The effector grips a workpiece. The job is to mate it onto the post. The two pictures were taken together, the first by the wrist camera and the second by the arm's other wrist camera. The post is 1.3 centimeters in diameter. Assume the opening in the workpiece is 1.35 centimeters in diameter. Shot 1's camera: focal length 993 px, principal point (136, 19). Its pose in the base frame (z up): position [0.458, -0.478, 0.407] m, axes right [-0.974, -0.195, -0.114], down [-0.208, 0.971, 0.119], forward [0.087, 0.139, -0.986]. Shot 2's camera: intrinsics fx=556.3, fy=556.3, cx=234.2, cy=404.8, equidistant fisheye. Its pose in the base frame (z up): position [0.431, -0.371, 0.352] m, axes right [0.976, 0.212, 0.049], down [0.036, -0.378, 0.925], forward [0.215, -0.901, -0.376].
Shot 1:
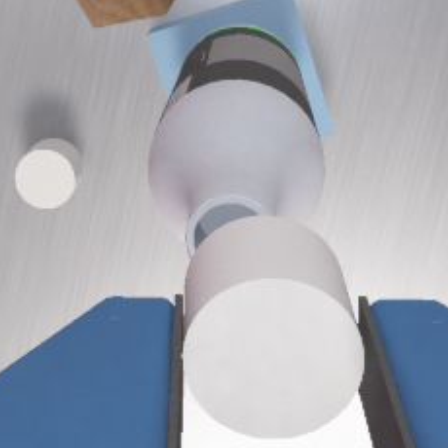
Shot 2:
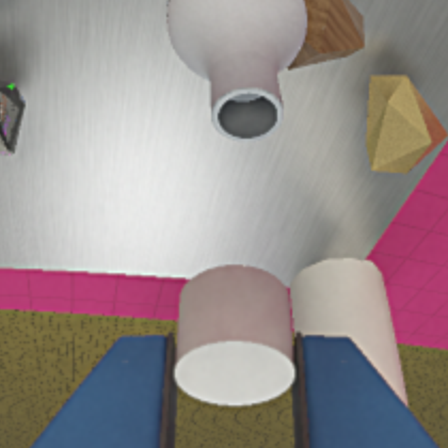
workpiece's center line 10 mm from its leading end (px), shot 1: (270, 339)
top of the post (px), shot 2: (247, 116)
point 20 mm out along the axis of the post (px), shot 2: (256, 195)
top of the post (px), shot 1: (231, 240)
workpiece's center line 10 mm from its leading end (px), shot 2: (234, 355)
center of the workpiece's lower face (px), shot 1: (263, 287)
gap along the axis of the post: 34.9 mm
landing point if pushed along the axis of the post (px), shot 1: (260, 190)

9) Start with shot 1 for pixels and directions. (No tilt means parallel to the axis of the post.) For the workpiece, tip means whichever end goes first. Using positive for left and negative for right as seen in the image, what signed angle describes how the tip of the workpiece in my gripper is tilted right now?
3°

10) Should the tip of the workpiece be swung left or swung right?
It should be swung right.
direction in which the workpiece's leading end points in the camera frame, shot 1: [0.06, -0.23, 0.97]
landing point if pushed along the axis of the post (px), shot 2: (225, 146)

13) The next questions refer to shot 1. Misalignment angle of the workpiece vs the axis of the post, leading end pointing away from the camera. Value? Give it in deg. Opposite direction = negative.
-7

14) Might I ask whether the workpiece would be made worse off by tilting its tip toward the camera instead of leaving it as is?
Yes
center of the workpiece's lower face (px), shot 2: (234, 300)
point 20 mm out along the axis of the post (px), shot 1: (228, 296)

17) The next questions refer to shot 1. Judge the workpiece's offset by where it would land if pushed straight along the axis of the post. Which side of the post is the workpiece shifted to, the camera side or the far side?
The camera side, 7.3 mm.

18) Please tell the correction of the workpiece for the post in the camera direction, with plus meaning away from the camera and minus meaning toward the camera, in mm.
+7.3 mm
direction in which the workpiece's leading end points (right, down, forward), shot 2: [0.00, -0.88, 0.48]

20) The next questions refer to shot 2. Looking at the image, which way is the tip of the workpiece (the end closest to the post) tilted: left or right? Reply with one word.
right

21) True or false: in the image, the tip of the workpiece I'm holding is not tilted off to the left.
True
